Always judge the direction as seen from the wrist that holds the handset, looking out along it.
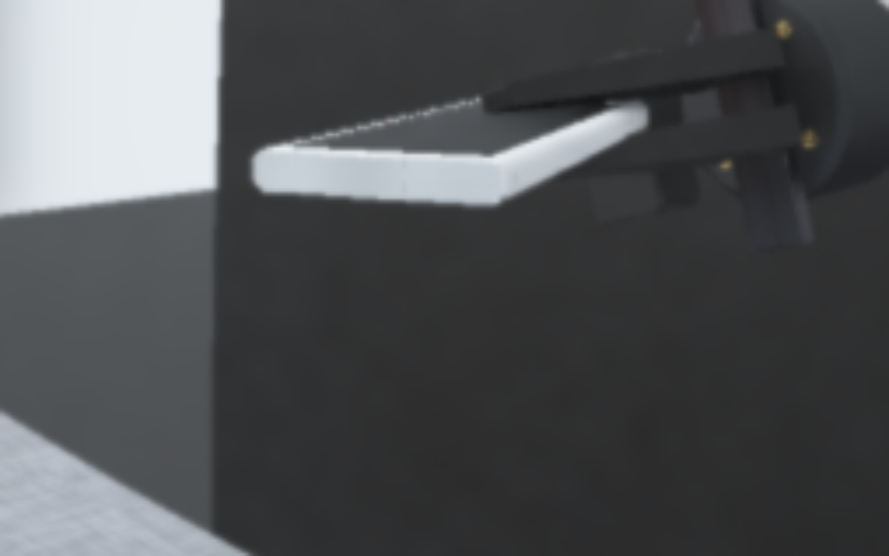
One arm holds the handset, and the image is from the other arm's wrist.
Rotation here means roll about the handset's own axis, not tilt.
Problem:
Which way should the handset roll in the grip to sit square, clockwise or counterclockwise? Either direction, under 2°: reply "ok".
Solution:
Clockwise
